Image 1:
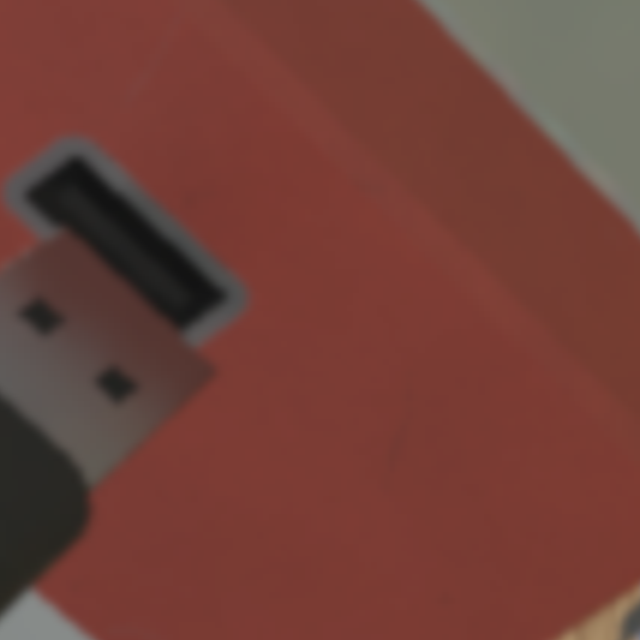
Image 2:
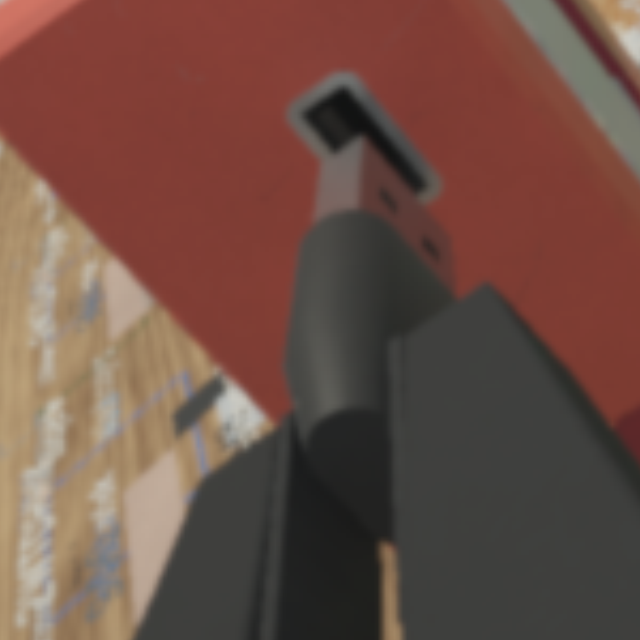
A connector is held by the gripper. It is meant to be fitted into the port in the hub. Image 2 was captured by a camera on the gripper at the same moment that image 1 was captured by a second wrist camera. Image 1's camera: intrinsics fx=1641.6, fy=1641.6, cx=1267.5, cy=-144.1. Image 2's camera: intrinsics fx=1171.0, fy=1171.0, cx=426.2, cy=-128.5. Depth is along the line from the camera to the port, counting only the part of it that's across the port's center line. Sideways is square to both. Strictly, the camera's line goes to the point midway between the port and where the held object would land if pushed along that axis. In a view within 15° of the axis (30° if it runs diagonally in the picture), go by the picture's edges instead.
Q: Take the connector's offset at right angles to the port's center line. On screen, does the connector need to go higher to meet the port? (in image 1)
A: Yes
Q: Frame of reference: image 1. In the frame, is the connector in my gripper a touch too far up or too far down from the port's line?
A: down
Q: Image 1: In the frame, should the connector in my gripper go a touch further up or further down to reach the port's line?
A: up
